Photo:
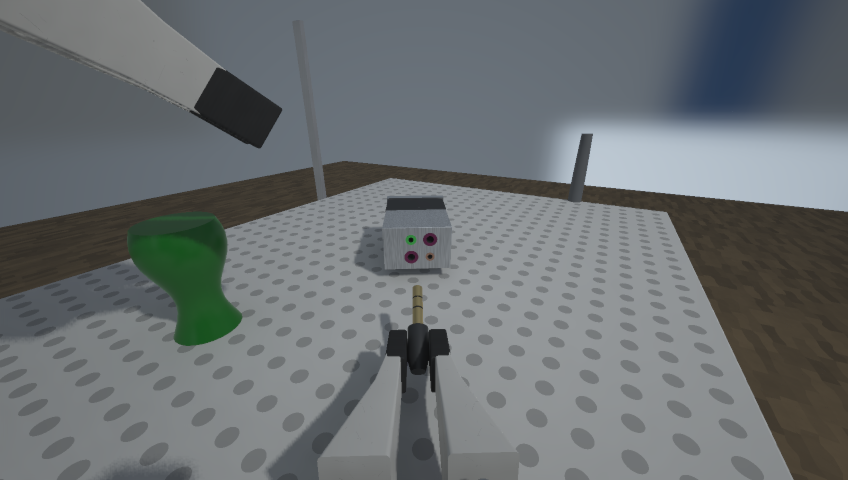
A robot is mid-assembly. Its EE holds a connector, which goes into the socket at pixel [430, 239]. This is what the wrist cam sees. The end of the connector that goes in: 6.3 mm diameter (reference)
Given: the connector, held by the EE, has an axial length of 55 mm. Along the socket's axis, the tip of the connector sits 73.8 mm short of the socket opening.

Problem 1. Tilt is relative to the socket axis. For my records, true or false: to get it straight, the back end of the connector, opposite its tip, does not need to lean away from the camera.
True

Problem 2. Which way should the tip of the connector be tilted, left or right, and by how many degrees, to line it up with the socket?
Left, 3 degrees
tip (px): (417, 286)
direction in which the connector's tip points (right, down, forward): [-0.02, -0.68, 0.73]
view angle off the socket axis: 23 degrees
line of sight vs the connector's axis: 52 degrees
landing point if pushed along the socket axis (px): (415, 241)
